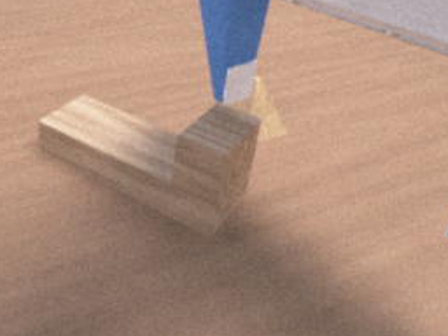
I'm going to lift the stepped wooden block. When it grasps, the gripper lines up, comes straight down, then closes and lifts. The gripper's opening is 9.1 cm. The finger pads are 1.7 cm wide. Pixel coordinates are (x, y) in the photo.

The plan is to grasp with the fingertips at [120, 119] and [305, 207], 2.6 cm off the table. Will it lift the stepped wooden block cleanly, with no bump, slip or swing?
Yes.
